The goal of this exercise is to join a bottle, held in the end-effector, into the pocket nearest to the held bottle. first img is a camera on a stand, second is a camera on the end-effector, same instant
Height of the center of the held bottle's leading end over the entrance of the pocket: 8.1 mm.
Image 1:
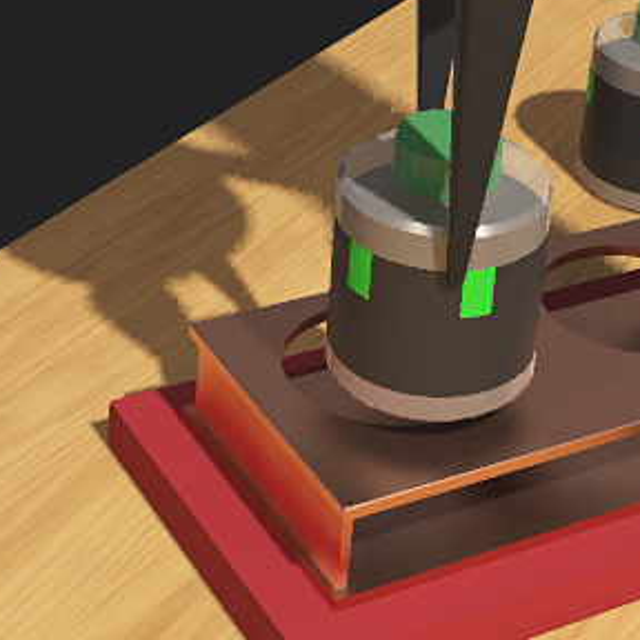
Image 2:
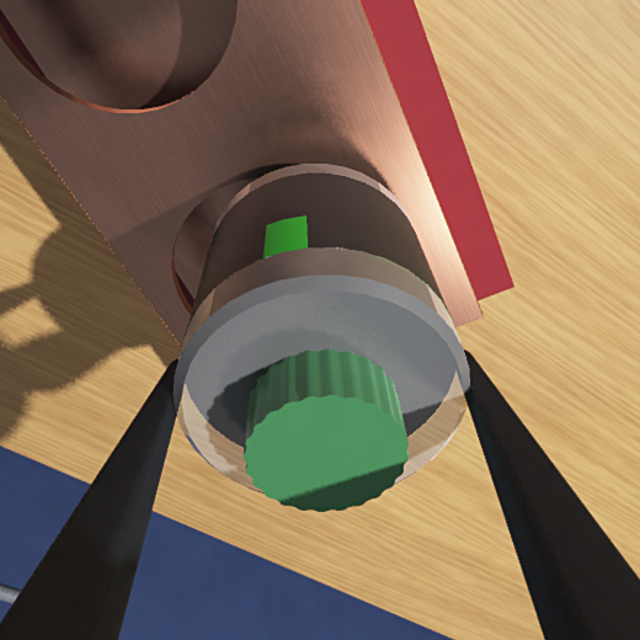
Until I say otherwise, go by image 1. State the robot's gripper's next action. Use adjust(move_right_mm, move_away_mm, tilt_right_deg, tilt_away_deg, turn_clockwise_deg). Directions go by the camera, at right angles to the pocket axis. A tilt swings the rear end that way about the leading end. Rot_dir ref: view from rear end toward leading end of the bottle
adjust(-11.2, 10.6, 1, 1, 0)
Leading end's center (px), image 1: x=429, y=361
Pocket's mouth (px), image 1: x=389, y=361
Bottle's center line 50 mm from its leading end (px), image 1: x=443, y=205
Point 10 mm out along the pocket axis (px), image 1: x=392, y=331
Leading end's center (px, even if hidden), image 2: x=314, y=257
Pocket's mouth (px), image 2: x=274, y=272
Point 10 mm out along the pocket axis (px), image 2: x=272, y=289
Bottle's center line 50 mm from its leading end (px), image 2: x=321, y=374
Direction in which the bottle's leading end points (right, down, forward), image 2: [-0.04, -0.48, 0.88]
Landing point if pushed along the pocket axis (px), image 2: x=313, y=245
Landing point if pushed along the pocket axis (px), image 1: x=426, y=386
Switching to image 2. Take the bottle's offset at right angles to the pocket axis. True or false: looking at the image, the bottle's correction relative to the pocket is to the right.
False
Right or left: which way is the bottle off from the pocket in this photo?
It's off to the right.
